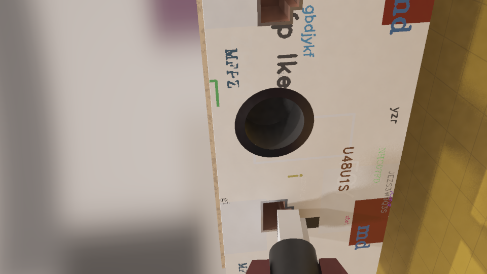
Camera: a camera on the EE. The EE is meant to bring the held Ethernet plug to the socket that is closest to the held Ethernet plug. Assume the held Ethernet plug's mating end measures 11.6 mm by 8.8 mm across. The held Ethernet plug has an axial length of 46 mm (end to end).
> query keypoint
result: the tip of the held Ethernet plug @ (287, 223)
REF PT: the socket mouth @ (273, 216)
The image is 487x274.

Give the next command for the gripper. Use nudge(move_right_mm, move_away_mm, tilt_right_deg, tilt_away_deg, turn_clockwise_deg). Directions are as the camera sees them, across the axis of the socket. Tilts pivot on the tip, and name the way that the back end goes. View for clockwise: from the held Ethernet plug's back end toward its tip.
nudge(-3.7, -1.9, 5, 6, 0)
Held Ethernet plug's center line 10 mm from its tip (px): (290, 245)
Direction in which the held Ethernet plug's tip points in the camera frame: [0.01, -0.46, 0.89]
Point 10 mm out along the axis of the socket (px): (279, 238)
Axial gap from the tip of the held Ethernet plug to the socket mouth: 3 mm
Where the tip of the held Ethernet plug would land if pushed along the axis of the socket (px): (285, 217)
